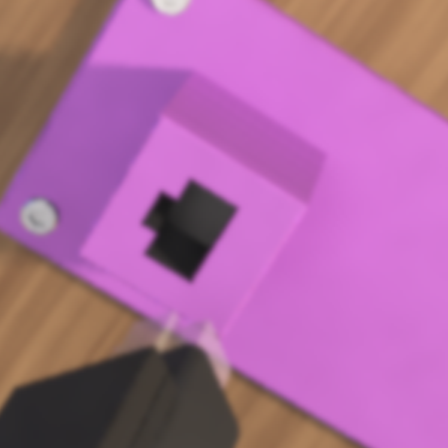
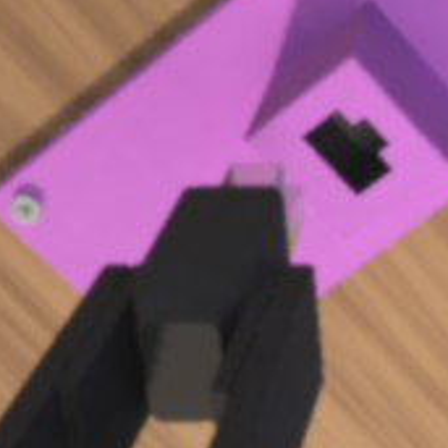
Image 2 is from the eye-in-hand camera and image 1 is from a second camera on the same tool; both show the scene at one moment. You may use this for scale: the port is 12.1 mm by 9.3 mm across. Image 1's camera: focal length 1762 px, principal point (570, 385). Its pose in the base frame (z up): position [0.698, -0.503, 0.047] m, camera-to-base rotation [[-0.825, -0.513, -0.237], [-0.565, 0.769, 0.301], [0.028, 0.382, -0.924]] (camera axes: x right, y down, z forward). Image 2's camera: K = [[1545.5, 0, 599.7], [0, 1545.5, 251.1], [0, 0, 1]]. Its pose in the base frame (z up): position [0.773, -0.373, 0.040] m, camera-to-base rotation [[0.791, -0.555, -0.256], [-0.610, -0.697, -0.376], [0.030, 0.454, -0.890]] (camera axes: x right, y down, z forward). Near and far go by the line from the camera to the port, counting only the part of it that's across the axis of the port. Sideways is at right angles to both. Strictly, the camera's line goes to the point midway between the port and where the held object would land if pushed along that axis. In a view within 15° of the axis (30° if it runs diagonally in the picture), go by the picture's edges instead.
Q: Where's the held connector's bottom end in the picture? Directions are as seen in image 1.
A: (173, 357)

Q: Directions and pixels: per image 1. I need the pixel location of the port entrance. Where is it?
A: (190, 231)

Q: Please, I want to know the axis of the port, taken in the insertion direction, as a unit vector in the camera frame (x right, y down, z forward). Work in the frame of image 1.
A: [-0.03, -0.38, 0.92]

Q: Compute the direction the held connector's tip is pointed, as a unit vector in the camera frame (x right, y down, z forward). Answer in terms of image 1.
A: [-0.01, -0.40, 0.92]

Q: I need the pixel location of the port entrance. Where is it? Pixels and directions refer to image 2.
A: (347, 153)

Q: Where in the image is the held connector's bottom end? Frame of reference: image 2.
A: (261, 202)

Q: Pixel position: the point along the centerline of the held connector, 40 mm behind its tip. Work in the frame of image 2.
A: (193, 352)

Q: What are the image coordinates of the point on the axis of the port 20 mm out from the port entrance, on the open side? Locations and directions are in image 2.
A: (330, 213)

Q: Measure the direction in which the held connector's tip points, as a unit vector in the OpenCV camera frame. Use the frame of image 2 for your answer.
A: [-0.02, -0.43, 0.90]

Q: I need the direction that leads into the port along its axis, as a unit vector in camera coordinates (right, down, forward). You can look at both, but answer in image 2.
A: [-0.03, -0.45, 0.89]

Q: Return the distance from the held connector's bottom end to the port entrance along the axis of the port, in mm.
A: 20.3 mm

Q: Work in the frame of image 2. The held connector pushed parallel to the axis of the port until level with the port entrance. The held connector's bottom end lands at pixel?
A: (285, 141)

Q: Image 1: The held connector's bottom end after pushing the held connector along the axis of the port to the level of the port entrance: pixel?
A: (203, 298)

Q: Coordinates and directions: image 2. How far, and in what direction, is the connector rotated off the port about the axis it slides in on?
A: 38 degrees clockwise

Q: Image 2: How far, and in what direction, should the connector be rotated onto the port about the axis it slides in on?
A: 38 degrees counterclockwise

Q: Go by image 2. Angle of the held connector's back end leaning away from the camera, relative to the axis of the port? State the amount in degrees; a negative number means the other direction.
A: -1

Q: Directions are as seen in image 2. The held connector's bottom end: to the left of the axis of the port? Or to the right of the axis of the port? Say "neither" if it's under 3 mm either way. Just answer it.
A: left

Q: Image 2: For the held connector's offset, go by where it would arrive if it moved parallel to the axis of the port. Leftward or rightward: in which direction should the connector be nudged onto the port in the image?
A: Rightward

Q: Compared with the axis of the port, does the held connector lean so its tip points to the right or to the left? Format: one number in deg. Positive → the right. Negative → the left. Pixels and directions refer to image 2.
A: 1

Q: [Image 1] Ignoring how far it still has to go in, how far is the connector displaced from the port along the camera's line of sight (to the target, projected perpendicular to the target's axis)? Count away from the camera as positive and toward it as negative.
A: +7.3 mm

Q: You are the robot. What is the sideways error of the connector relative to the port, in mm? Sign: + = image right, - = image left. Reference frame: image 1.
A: +5.2 mm

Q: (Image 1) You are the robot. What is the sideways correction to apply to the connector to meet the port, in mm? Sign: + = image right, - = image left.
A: -5.2 mm
